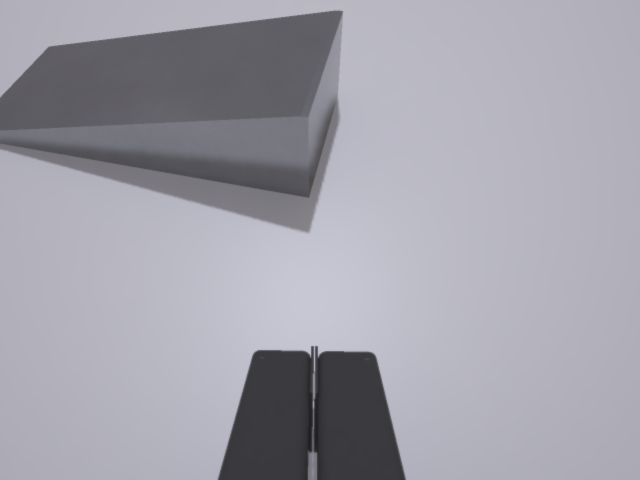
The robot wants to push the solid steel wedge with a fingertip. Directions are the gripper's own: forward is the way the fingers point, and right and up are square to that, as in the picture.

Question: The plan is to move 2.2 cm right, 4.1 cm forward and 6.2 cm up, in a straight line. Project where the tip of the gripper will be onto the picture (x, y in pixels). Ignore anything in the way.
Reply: (405, 77)

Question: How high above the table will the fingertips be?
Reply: 3.4 cm

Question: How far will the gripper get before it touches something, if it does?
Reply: All the way
